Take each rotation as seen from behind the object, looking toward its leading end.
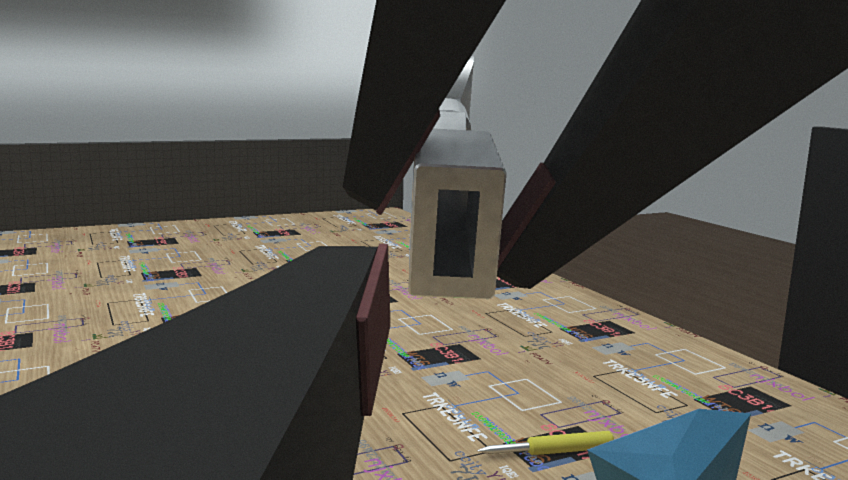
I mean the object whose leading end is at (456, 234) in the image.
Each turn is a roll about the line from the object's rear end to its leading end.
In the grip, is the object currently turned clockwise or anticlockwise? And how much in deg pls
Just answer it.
Clockwise, 27°
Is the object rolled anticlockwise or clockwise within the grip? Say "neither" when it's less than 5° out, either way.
Clockwise
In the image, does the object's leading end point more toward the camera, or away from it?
Toward
